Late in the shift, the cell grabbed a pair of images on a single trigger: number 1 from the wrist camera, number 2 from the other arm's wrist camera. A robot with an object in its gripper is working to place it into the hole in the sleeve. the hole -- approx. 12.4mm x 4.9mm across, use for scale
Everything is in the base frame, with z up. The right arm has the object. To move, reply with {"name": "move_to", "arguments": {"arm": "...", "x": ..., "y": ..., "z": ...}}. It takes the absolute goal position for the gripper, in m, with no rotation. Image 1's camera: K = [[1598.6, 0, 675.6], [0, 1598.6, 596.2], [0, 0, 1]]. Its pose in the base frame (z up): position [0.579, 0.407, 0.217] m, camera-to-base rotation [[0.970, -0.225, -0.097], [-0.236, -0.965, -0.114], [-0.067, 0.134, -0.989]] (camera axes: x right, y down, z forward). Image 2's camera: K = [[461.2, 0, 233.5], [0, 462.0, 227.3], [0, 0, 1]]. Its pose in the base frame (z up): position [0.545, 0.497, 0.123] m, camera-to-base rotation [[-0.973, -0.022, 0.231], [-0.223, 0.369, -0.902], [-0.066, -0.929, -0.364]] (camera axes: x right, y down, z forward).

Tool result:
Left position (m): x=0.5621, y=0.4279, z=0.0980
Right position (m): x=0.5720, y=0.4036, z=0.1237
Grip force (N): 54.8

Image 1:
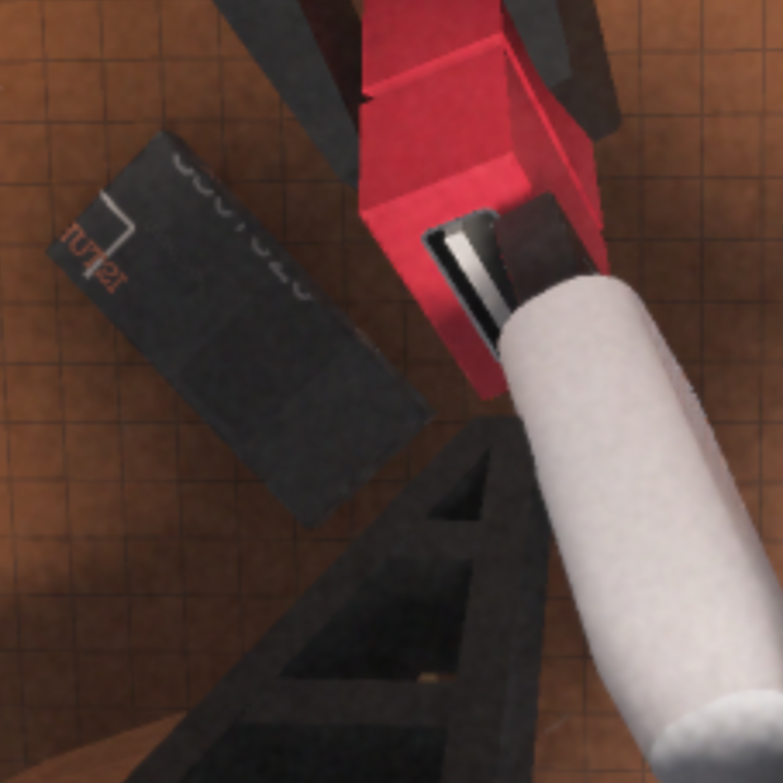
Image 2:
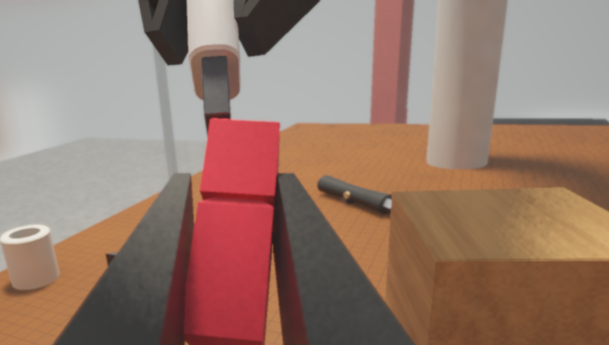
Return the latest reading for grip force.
54.8 N
